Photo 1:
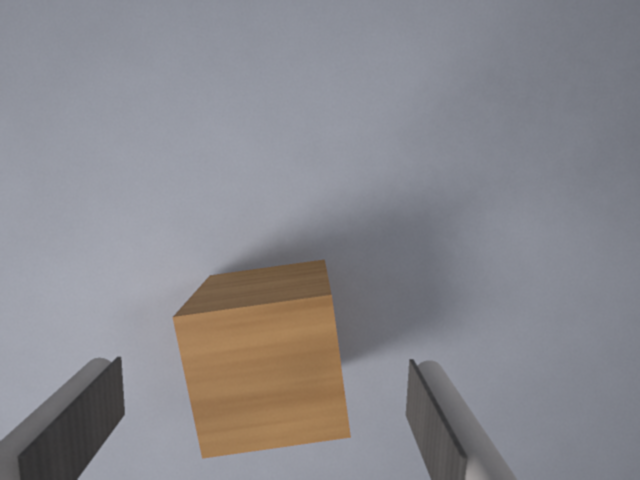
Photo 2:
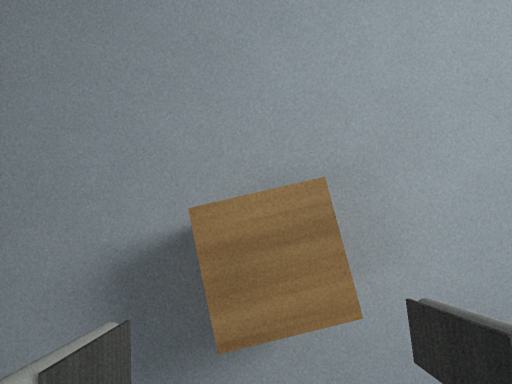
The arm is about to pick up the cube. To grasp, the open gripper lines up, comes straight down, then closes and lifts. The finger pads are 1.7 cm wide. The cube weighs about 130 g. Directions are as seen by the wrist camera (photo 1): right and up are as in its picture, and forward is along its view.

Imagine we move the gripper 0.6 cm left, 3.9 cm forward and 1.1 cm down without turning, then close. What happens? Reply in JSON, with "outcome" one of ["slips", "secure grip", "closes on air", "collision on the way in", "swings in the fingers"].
{"outcome": "closes on air"}

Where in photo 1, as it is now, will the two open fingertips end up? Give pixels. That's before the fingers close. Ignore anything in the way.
[157, 379] and [368, 380]
